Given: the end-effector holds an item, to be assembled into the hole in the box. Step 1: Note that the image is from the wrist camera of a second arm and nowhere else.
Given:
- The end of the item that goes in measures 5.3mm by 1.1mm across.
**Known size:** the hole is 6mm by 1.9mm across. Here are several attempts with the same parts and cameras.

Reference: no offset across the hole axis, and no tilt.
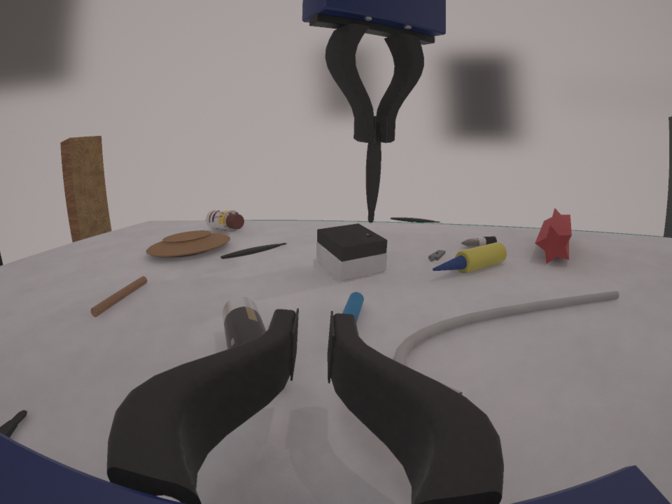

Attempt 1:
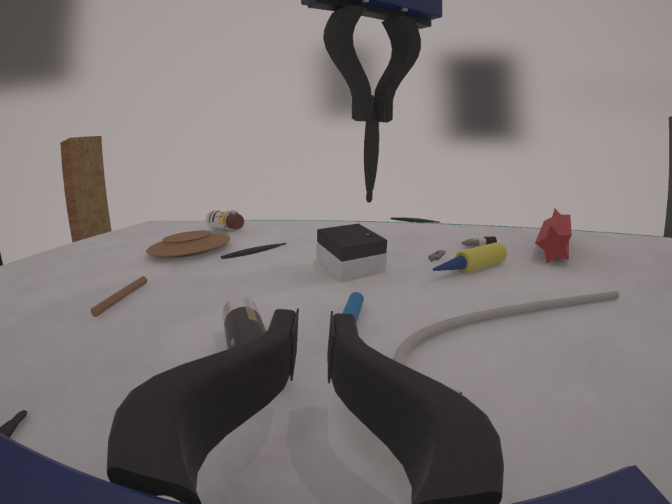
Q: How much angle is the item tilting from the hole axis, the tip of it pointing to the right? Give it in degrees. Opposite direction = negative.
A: 0
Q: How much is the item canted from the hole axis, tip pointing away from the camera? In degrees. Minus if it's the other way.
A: 0
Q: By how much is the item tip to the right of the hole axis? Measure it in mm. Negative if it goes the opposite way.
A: -2.2
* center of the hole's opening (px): (370, 236)

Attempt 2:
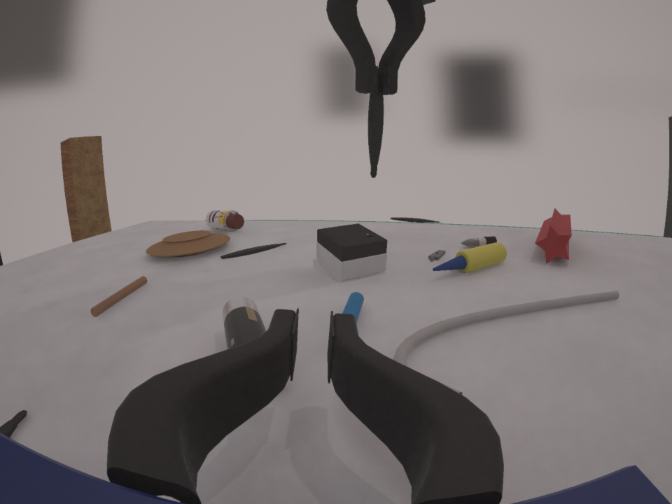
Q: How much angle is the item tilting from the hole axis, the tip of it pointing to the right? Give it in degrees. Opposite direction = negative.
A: 0
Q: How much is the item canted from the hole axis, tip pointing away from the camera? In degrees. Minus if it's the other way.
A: 0
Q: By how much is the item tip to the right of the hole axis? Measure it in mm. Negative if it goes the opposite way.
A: +0.4
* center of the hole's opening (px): (370, 236)

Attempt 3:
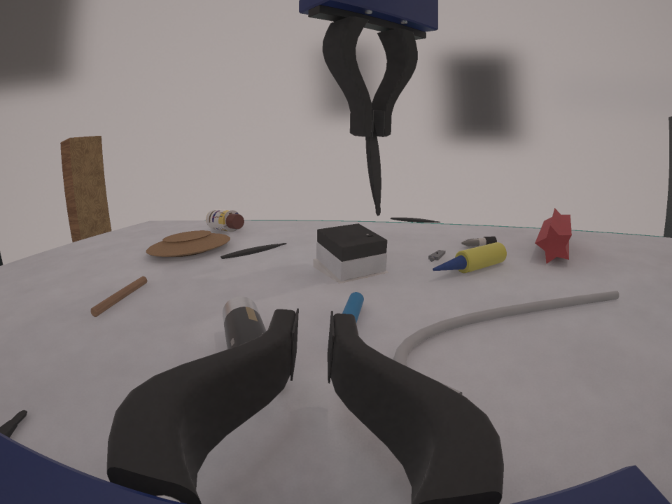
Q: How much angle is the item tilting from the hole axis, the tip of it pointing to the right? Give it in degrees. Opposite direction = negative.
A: +8
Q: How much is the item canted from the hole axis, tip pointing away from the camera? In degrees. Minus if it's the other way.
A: +5
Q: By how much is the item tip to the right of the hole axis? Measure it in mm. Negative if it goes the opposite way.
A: +5.9
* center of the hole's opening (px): (370, 236)

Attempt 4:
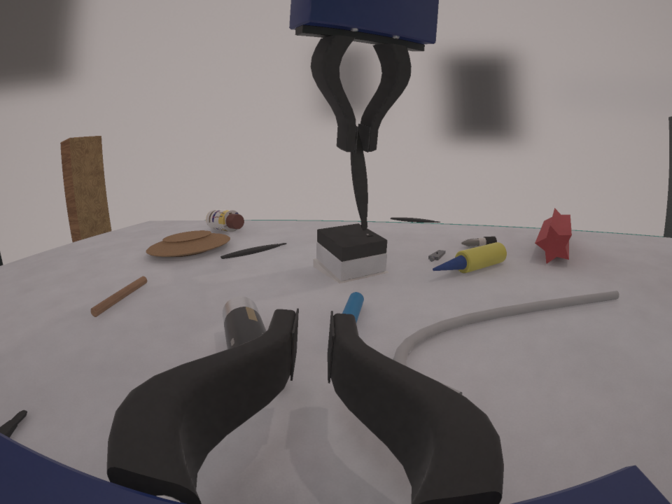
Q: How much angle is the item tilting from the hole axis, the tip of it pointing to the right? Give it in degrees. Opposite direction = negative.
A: +8
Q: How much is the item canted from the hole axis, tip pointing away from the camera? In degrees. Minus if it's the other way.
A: -4
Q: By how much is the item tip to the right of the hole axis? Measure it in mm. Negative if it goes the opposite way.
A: -4.4
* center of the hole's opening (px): (370, 236)

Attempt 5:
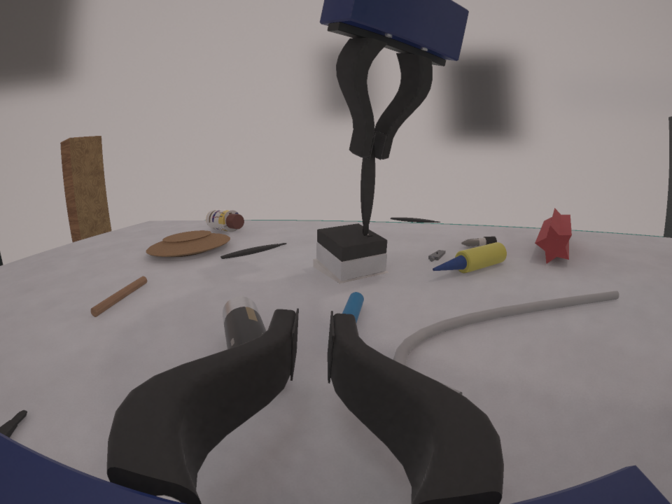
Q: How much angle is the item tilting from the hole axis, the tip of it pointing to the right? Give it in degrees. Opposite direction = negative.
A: 0
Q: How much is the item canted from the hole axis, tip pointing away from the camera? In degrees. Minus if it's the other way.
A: 0
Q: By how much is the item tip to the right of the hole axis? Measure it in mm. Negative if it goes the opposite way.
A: -3.8
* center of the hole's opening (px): (370, 236)

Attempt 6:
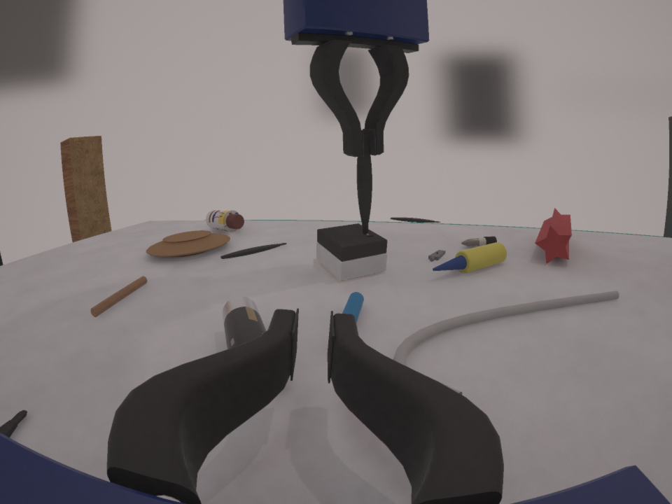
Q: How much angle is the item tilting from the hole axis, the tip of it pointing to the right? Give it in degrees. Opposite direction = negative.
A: +3
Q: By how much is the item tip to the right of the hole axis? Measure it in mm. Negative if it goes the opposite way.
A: -3.9
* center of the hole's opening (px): (370, 236)

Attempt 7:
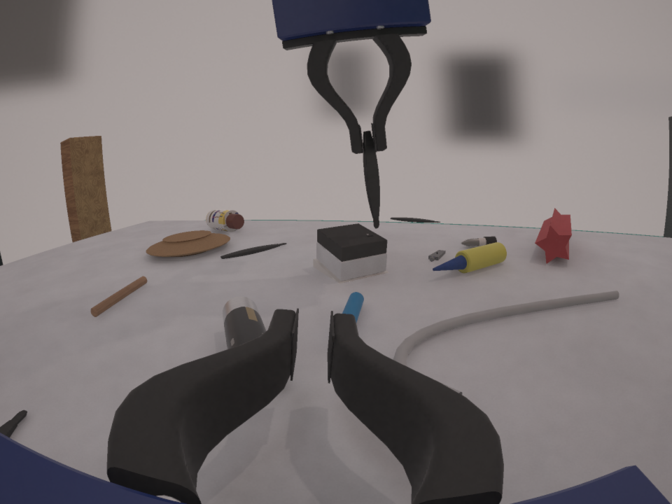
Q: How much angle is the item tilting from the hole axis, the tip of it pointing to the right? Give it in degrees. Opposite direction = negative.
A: +8
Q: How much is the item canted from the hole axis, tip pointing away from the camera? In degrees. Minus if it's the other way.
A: +6
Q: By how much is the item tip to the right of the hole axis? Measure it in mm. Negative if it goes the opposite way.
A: +5.2
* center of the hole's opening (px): (370, 236)
